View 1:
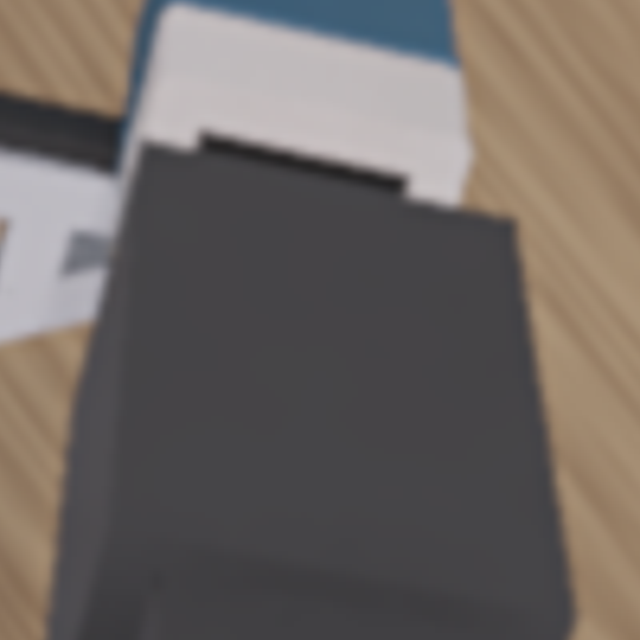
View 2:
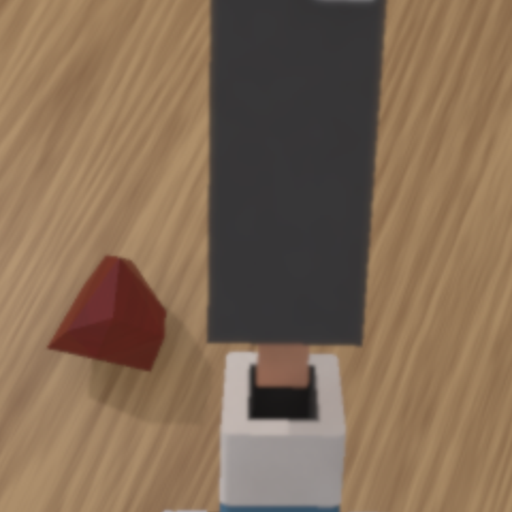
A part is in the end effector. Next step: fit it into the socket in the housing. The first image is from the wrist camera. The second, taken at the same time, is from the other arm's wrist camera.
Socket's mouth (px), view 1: (288, 215)
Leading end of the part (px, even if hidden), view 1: (290, 240)
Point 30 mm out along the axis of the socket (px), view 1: (289, 536)
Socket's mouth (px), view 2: (282, 391)
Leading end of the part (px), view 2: (281, 365)
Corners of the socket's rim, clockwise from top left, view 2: (253, 366), (311, 367), (314, 418), (252, 417)
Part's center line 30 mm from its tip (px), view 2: (292, 90)
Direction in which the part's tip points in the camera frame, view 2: [-0.05, 0.93, 0.38]
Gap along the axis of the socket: 3.2 mm
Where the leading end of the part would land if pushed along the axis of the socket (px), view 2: (280, 391)
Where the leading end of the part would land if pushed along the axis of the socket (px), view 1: (290, 211)
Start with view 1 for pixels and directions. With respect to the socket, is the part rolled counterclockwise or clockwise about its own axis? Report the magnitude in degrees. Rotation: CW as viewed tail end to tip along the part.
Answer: 0 degrees
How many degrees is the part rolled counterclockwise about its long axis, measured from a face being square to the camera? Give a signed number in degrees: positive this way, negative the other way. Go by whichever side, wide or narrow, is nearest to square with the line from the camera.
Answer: -15
